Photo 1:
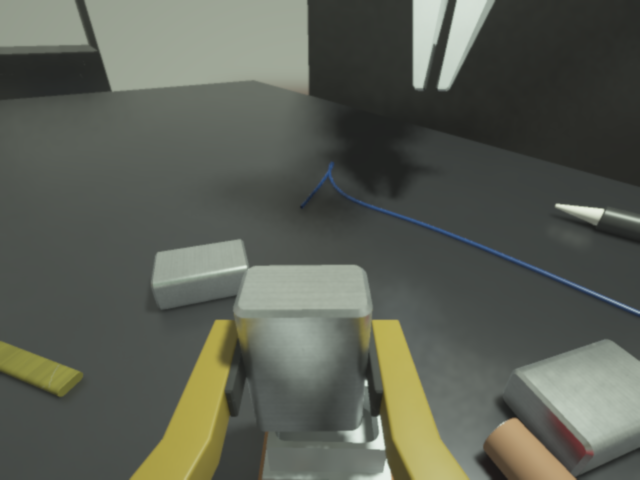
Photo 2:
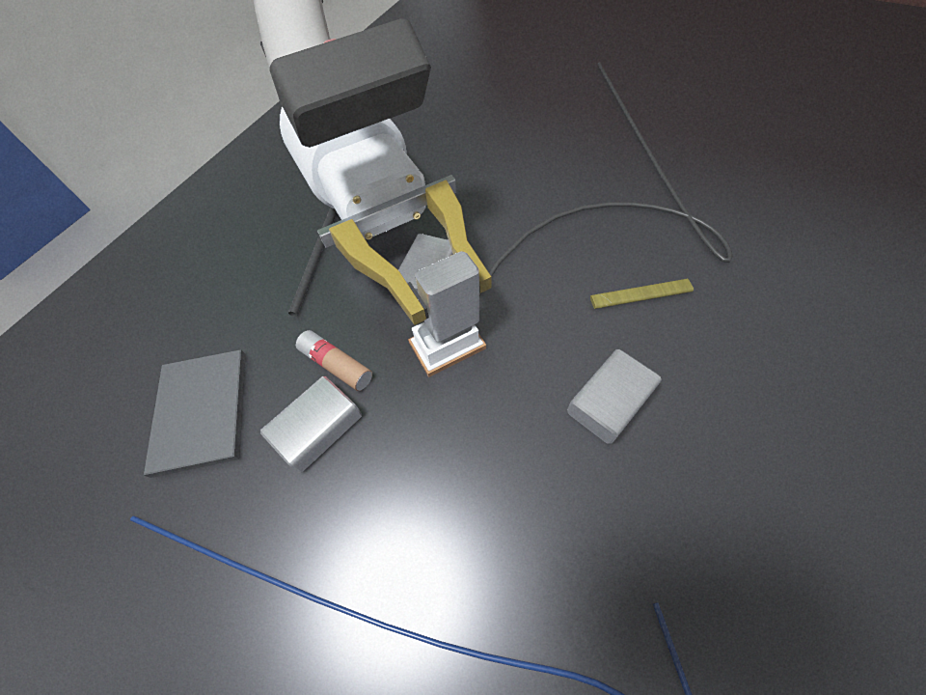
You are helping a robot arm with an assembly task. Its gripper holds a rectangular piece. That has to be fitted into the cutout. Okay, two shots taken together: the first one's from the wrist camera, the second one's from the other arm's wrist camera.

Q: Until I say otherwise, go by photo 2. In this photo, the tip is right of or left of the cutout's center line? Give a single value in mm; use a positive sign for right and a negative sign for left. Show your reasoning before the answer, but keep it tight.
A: Tip at (452,322), cutout at (444,329)
Gap along the axis ≈ 3.6 mm
Pushed straight in, it lands at (452,325)
Its miss has a component of 8.2 px right
Scale that way ≈ 1.7 px/mm
Offset = 8.2 / 1.7 = 4.8 mm
So: 4.8
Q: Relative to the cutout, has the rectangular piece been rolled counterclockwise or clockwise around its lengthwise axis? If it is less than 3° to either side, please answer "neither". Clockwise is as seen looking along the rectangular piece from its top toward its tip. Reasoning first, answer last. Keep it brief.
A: Across its tip, its midline runs from (431,332) to (472,312)
Matched to the cutout, that would run from (431,331) to (472,312)
So it's rolled about 1° counterclockwise
So: neither
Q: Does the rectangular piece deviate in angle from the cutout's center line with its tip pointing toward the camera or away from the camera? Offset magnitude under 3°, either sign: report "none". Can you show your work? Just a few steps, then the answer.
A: If it were straight, the rectangular piece would be seen about 34° from end-on
It's seen about 34° from end-on
Its top leans 34 - 34 = 0°
So: none
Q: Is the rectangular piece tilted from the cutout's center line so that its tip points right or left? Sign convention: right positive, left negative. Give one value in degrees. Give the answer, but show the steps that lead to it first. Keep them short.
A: Tip at (452,322)
30 mm back along its center line: (448,289)
If it were straight, that would be at (448,289)
The difference has a component of 0.6 px right
At about 1.92 px/mm, that's 0.6 / 1.92 = 0.3 mm
Its top leans asin(0.3 / 30) = 1° that way, so its tip points left
So: -1
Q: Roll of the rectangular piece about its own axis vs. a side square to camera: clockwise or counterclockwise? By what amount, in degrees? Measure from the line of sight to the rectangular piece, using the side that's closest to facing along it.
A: 24° counterclockwise
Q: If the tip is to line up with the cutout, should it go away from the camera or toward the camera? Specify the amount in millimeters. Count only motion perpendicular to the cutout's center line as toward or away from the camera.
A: 1.8 mm toward
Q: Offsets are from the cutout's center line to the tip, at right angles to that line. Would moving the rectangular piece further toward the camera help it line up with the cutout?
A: Yes
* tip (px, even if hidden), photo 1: (309,403)
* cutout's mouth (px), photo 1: (327,411)
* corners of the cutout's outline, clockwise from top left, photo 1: (280,383), (373,385), (380,442), (273,440)
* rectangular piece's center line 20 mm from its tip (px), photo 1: (307,358)
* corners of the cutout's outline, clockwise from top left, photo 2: (415,329), (459,308), (474,329), (428,351)
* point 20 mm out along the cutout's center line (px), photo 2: (441,309)
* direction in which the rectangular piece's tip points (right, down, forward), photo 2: [0.03, 0.50, 0.87]
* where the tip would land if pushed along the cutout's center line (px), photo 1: (309,410)
